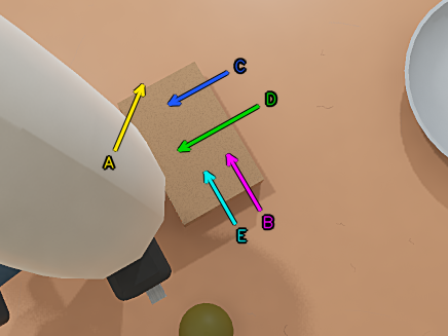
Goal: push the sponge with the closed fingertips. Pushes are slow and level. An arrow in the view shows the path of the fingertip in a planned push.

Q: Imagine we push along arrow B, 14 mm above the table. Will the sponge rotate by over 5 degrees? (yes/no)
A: yes
